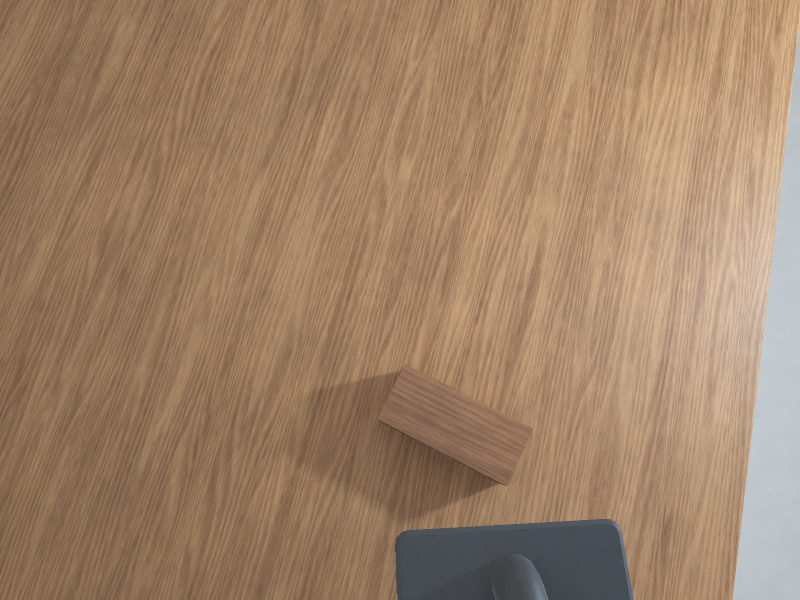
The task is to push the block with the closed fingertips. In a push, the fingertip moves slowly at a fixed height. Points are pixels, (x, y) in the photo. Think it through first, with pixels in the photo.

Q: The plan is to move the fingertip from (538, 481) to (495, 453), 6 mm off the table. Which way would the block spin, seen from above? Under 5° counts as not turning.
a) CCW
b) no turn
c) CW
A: Center of mass: (452, 424)
The line of the push goes through the center of mass.
That leaves almost no lever to turn it.
Answer: b
